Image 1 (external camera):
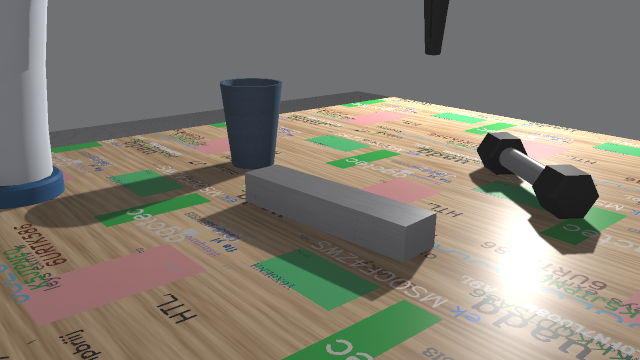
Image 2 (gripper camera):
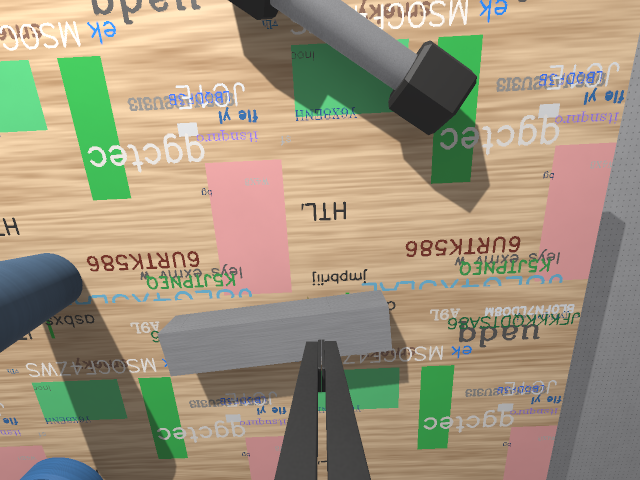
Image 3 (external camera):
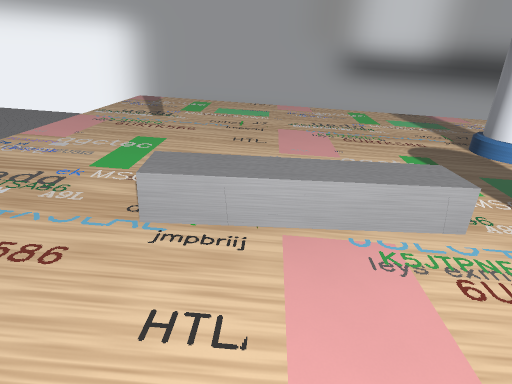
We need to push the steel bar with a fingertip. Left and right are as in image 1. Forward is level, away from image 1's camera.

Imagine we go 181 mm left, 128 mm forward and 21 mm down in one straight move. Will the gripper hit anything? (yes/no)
no
